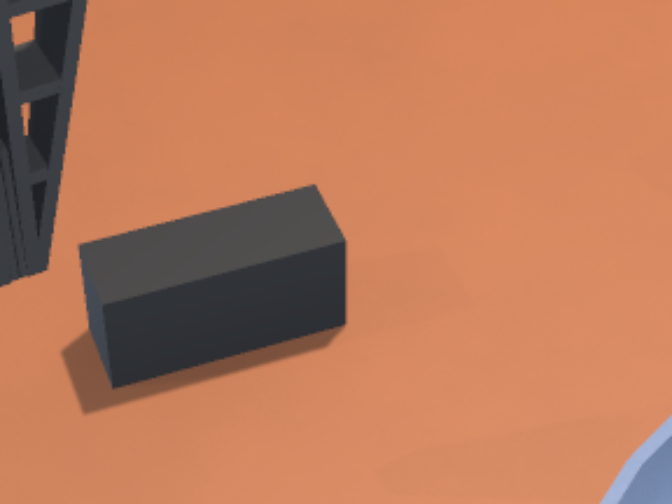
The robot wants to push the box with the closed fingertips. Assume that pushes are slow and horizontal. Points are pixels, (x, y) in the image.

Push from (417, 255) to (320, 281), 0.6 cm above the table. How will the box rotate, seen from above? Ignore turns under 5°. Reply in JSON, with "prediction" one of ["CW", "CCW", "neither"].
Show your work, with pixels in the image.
In the image, it goes mostly left.
The center of mass is at (215, 285). Projected to the push's height, it's at (217, 309).
The push's line passes through the center of mass.
Pushing left, through the center of mass, slides it with almost no turn.
Answer: {"prediction": "neither"}
